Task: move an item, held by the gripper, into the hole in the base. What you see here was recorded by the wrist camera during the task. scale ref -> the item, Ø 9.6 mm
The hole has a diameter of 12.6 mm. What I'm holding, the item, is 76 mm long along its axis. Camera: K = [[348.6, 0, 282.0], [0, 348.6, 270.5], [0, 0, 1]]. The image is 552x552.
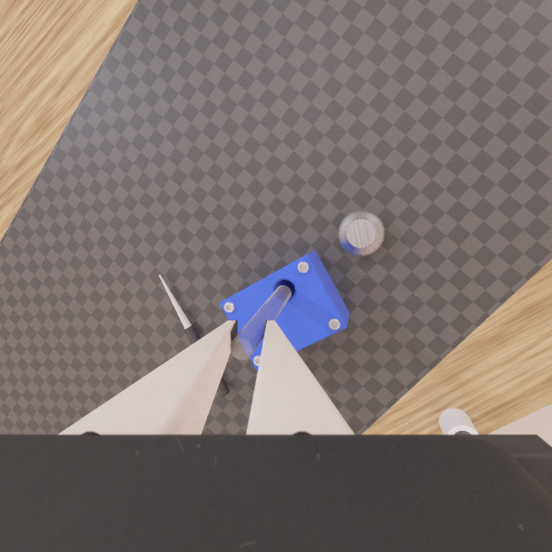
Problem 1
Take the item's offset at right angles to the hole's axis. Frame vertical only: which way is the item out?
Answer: Toward the bottom
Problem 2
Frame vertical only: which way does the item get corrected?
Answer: Toward the top
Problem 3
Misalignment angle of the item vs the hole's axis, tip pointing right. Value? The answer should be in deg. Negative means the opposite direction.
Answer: 0
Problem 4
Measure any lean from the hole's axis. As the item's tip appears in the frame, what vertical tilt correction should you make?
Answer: Tip tilted down
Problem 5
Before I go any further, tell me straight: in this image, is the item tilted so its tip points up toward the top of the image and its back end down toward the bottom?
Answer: Yes
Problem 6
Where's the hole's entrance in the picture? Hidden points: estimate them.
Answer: (284, 290)
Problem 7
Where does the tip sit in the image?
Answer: (283, 292)
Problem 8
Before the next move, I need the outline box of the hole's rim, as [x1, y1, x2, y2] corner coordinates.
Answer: [274, 279, 294, 300]
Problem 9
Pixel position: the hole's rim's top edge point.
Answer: (284, 279)
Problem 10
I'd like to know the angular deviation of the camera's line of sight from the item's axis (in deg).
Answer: 22
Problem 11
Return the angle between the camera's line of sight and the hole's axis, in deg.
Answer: 16
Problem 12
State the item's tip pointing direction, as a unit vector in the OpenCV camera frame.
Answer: [0.23, -0.24, 0.94]
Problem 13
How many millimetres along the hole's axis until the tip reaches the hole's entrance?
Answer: 1.8 mm
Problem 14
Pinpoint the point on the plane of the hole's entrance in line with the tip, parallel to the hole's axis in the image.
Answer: (284, 291)
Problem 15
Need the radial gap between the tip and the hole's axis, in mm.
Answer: 1.0
